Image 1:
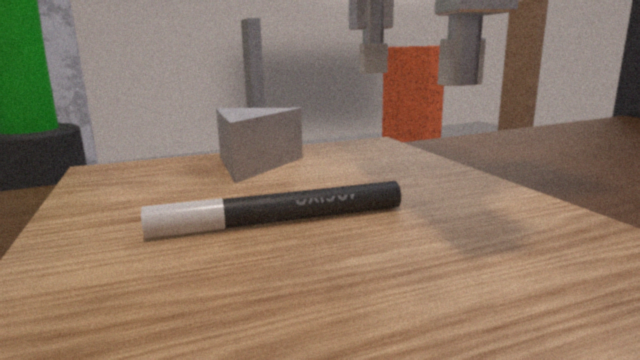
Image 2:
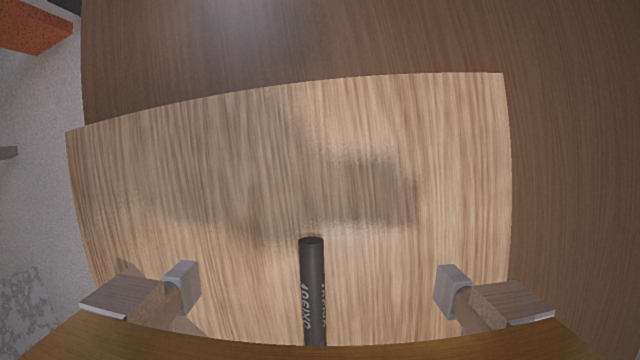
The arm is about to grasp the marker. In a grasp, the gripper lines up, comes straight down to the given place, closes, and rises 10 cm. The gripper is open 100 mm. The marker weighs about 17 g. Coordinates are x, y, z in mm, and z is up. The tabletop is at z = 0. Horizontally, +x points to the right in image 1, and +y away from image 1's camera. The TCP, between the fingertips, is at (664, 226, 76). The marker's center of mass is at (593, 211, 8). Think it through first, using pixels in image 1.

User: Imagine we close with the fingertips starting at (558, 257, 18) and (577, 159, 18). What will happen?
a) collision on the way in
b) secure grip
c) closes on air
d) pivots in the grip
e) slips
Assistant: Open fingertips: (229, 168) and (230, 227)
Their height above the table: 18 mm
Way in: clear.
Between the pads: nothing. They close 2 mm short of it.
Answer: c
